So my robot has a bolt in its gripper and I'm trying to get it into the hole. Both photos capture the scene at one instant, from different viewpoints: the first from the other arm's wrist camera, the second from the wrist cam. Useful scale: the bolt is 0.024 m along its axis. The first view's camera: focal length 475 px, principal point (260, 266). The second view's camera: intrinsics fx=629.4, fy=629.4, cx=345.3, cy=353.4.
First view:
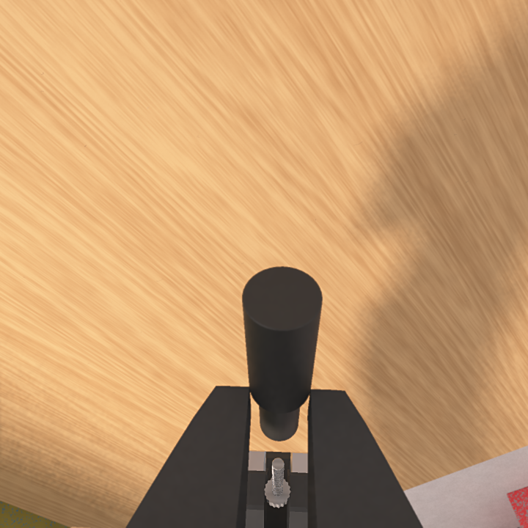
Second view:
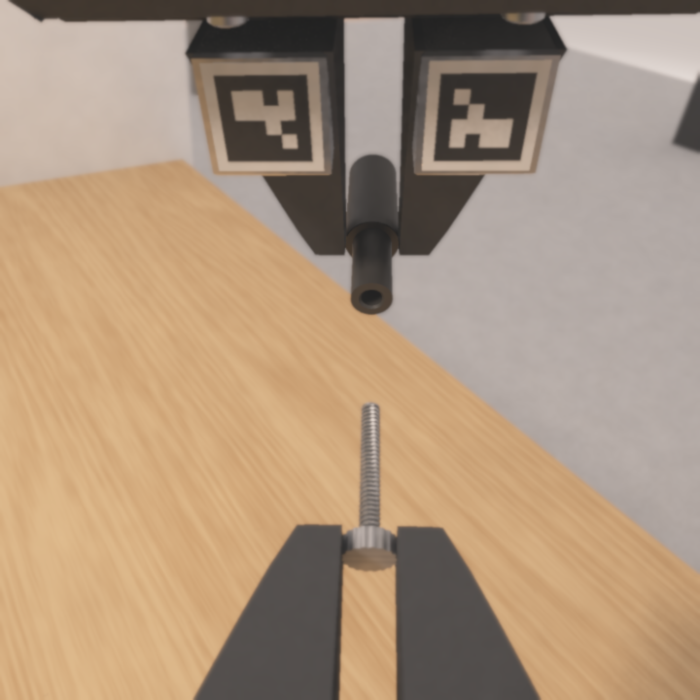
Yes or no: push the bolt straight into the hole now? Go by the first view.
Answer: Yes. It's lined up and straight, so slide it straight in.

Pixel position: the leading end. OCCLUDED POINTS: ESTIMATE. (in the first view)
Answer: (278, 463)

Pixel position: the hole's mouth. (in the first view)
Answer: (279, 422)

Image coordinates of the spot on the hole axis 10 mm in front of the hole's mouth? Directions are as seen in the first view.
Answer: (278, 440)

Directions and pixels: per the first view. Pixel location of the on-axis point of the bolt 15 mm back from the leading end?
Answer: (277, 483)

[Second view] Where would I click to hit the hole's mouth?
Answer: (371, 299)

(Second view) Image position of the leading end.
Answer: (370, 407)

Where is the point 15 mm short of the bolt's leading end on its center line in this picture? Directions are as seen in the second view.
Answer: (369, 493)

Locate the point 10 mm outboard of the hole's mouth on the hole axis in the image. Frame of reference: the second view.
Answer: (371, 339)

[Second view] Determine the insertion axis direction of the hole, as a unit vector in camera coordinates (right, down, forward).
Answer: [0.03, -0.73, 0.68]

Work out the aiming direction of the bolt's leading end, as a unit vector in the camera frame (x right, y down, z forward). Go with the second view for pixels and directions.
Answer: [0.03, -0.73, 0.68]

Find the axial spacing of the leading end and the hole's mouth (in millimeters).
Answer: 24.6

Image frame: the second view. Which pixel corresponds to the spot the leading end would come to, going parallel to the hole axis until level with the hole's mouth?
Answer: (371, 299)

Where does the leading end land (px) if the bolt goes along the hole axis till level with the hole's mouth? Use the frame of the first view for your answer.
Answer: (279, 422)
